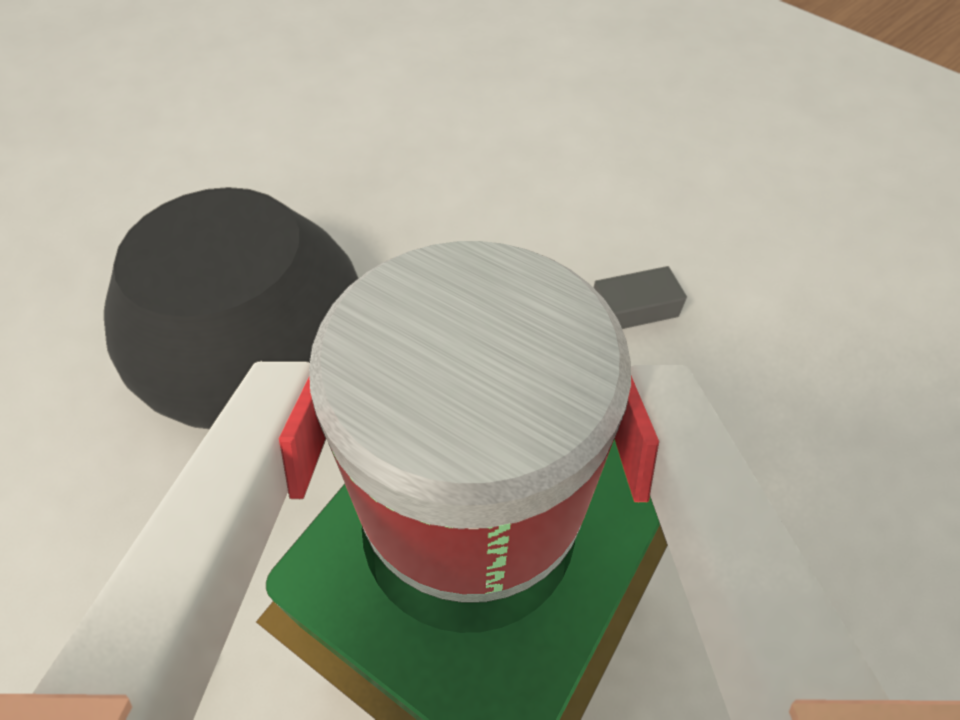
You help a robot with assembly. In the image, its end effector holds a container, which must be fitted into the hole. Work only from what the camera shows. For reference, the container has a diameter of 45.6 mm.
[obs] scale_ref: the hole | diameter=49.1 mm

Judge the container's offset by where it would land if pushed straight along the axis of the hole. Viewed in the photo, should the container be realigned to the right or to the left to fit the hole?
Left

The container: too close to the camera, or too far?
Too close

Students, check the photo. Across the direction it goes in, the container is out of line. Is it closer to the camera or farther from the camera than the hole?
Closer

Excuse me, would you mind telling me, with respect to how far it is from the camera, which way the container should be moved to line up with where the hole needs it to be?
Farther from the camera
